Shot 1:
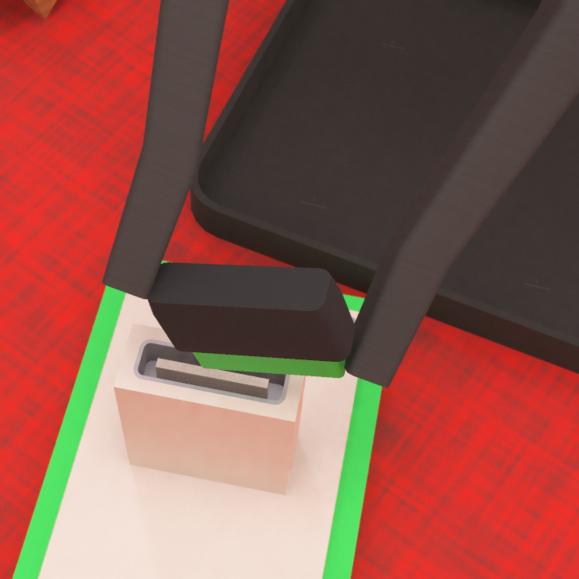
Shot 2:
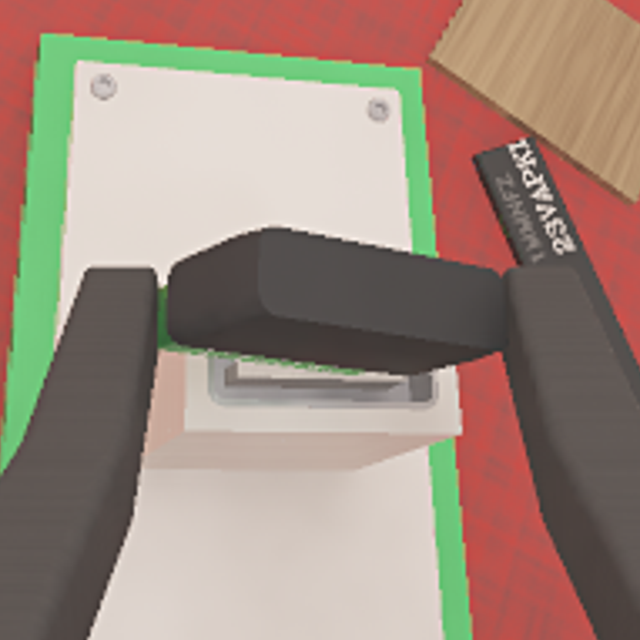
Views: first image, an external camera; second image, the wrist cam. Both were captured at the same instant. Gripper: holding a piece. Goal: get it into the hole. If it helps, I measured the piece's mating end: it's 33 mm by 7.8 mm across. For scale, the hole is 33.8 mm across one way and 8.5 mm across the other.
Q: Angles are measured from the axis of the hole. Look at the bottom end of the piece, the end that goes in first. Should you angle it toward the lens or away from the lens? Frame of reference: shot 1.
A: away
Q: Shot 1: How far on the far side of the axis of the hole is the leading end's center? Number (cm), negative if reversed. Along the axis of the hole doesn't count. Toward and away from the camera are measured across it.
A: -0.4
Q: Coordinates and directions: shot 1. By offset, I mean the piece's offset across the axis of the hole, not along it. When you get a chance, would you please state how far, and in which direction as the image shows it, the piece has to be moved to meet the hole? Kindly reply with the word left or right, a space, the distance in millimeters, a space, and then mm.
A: left 14 mm
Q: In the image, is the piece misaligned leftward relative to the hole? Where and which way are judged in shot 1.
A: No
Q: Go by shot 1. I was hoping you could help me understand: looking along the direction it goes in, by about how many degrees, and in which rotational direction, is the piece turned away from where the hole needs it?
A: 2° clockwise
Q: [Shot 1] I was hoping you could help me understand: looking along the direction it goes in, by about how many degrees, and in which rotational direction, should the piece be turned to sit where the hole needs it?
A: 2° counterclockwise
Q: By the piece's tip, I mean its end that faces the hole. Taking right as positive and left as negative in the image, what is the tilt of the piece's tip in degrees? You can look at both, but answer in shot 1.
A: 17°
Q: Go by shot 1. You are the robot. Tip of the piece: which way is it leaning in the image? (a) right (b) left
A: a
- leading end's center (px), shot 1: (274, 358)
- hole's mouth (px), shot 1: (212, 371)
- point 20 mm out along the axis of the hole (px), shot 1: (210, 330)
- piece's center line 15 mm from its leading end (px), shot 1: (255, 321)
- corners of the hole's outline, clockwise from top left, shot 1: (145, 341), (287, 369), (280, 401), (136, 374)
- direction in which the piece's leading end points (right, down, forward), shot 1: [0.25, 0.55, 0.80]
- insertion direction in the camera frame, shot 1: [-0.04, 0.51, 0.86]
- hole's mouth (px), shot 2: (325, 369)
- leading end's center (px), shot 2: (259, 333)
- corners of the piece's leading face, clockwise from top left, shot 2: (154, 285), (356, 318), (358, 376), (150, 349)
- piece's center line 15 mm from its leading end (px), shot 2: (324, 312)
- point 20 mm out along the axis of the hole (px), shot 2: (371, 342)
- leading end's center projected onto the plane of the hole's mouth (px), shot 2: (230, 355)
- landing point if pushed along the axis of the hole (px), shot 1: (272, 389)
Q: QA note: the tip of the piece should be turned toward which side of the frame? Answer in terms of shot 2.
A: Right
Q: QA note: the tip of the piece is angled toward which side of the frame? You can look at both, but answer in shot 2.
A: Left
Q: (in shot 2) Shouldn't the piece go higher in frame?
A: No
